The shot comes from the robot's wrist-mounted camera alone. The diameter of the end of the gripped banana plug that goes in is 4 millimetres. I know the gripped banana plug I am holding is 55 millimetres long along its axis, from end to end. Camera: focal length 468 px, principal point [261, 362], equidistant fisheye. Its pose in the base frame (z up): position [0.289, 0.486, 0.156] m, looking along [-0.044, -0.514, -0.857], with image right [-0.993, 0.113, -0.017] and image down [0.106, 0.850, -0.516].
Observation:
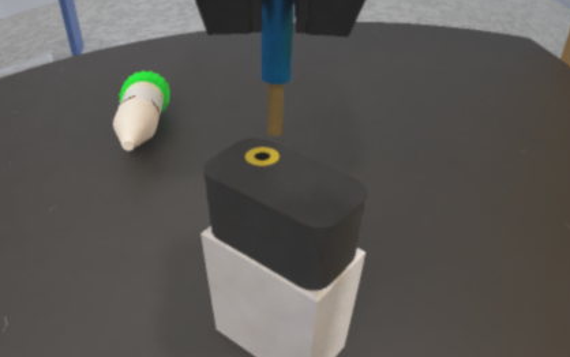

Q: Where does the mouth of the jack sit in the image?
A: [262, 156]
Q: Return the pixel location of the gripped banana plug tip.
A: [274, 133]
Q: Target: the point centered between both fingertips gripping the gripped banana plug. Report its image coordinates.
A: [277, 4]
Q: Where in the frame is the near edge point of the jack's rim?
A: [262, 160]
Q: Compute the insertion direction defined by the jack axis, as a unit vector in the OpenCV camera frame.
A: [0.02, 0.52, 0.86]
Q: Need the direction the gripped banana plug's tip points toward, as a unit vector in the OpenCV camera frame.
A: [0.00, 0.45, 0.89]
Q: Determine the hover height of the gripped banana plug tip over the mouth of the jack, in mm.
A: 8 mm
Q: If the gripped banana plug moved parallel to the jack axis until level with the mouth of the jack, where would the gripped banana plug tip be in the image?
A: [274, 158]
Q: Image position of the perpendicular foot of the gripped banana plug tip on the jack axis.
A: [261, 131]
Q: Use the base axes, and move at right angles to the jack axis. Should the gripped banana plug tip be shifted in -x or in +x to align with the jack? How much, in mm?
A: +x, 3 mm
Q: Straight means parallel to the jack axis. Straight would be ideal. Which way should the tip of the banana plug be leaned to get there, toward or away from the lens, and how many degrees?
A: Toward the lens, 4°
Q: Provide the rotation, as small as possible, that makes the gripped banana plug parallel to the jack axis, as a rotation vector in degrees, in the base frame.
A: [4, 0, 0]
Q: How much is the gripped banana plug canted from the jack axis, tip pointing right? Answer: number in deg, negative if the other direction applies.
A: -1
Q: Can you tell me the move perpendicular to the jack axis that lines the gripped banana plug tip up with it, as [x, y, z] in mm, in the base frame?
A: [3.4, -1.5, 0.0]
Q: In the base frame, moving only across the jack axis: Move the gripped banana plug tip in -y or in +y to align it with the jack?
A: -y
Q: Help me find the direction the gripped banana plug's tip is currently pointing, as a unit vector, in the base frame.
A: [0.01, -0.07, -1.00]
